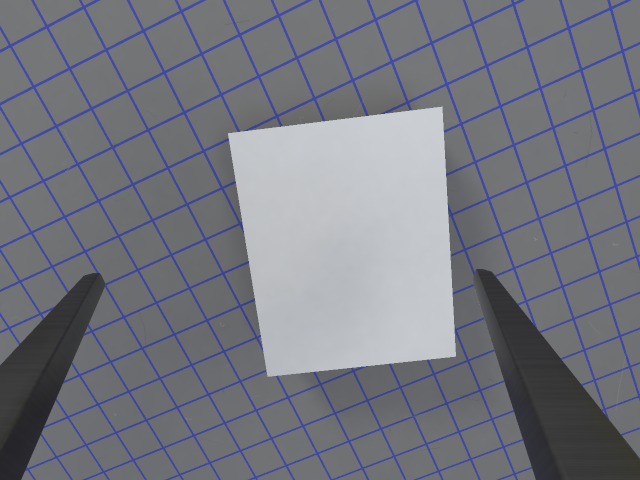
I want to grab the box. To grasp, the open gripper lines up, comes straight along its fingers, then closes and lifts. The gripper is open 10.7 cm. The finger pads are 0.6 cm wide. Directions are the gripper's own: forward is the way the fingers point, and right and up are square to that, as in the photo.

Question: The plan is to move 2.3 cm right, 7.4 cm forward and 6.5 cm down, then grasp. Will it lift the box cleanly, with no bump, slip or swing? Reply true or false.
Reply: true

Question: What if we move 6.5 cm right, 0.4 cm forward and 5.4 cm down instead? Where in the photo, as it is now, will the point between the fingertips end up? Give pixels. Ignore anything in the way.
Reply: (468, 362)

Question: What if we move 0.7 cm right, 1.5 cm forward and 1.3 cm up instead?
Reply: (313, 208)
